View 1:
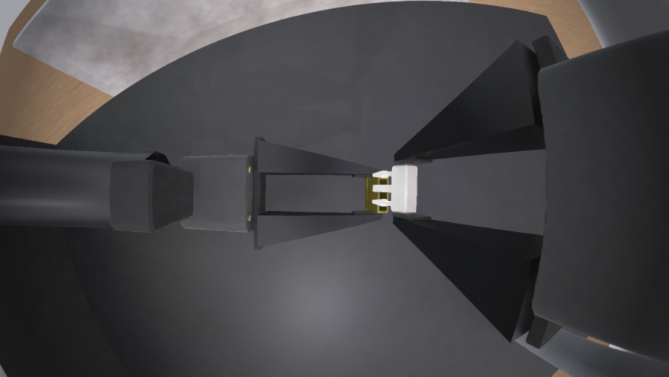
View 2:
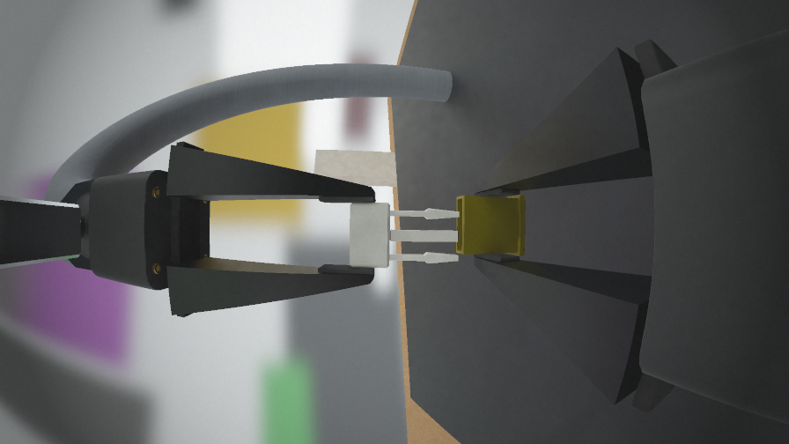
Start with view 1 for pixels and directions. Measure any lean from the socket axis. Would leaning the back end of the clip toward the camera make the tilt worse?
No
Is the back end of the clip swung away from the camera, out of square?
Yes
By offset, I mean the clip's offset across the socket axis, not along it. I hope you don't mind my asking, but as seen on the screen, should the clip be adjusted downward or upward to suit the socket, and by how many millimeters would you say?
Downward, 4.5 mm
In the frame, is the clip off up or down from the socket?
up
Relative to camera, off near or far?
Near
